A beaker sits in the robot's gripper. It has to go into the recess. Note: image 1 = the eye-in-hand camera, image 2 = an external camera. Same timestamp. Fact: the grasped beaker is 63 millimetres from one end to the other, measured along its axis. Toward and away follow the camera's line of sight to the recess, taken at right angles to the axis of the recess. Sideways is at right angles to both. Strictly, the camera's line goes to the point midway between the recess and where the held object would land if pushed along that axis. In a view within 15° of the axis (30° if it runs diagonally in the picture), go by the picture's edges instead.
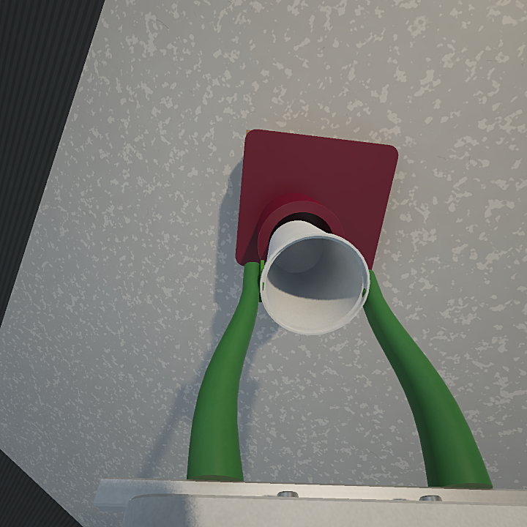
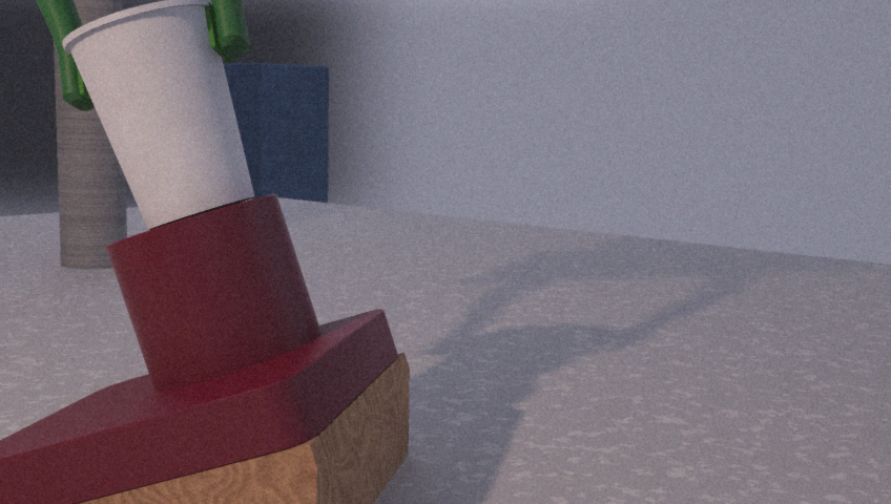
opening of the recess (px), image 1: [301, 245]
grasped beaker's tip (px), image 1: [296, 247]
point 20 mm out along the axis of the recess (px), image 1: [306, 254]
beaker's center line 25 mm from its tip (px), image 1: [302, 260]
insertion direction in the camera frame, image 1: [-0.02, -0.32, 0.95]
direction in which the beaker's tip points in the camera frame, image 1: [-0.03, -0.32, 0.95]
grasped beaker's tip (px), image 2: [202, 213]
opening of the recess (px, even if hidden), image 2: [192, 219]
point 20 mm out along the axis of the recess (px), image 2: [173, 159]
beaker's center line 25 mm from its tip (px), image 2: [177, 138]
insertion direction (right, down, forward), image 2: [0.30, 0.95, 0.07]
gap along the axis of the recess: 1.0 mm
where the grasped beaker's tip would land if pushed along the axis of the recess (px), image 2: [203, 216]
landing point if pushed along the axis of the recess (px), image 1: [296, 247]
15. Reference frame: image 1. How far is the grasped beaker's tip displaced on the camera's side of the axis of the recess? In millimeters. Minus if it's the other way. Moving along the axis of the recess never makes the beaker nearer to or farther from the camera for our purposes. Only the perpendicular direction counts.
0.0
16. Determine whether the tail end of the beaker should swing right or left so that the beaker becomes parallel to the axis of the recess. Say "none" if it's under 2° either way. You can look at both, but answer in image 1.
none
